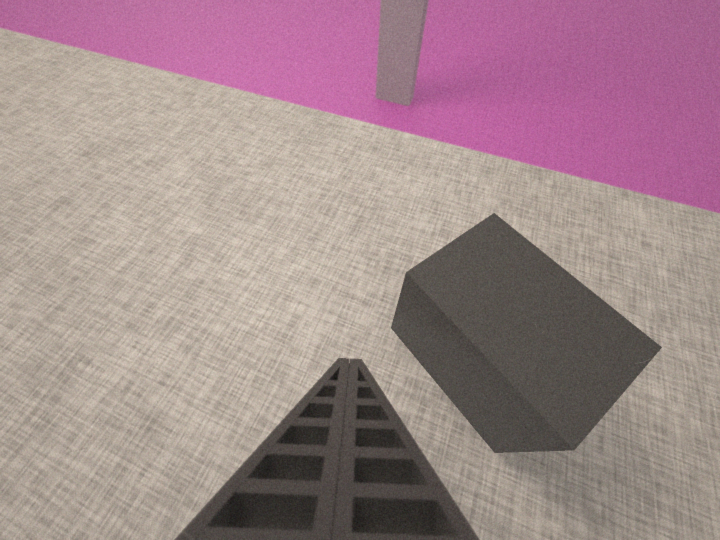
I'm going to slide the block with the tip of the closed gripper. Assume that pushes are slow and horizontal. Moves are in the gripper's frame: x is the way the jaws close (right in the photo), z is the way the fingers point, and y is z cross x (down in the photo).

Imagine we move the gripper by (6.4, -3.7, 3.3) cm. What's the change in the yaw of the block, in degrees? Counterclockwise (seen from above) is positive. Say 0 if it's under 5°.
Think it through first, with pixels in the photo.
The push goes from (349, 367) to (485, 268).
In the photo, it goes mostly right.
The center of mass is at (494, 335). Projected to the push's height, it's at (513, 318).
The push's line passes above the center of mass.
Pushing right, above the center of mass, turns it clockwise.
Answer: -39
